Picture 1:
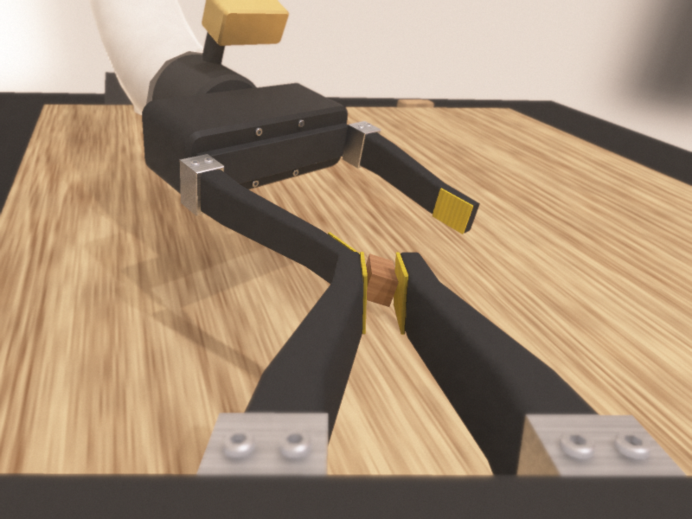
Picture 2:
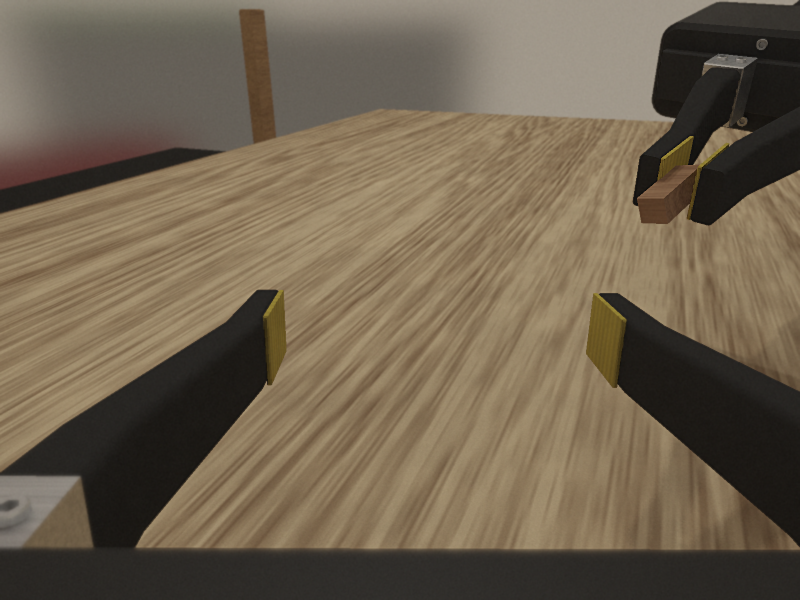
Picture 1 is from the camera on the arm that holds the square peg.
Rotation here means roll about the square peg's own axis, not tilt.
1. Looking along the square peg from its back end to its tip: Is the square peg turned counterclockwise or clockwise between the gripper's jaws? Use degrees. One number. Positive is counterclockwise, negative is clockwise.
-17
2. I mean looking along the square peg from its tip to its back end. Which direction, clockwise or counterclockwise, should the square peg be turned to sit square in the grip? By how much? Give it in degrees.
17° clockwise
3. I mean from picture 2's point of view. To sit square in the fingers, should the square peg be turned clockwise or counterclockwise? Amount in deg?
17° clockwise
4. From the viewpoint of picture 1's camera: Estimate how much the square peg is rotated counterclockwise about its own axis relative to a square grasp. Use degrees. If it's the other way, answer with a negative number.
-17
